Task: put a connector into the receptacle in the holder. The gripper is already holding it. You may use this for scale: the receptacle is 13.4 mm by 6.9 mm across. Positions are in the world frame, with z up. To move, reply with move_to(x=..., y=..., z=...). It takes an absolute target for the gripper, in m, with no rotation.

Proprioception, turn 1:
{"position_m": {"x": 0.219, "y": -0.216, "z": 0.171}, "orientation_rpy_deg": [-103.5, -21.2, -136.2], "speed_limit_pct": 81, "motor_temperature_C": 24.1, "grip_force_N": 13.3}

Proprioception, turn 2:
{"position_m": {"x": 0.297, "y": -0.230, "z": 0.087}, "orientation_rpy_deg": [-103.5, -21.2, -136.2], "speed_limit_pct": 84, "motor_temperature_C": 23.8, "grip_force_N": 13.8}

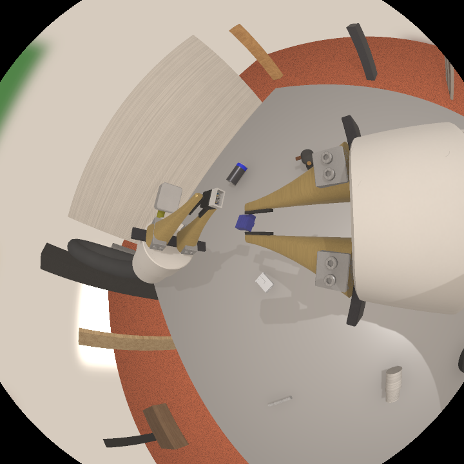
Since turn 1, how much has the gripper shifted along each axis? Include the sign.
{"x": 0.078, "y": -0.014, "z": -0.084}
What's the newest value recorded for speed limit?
84%
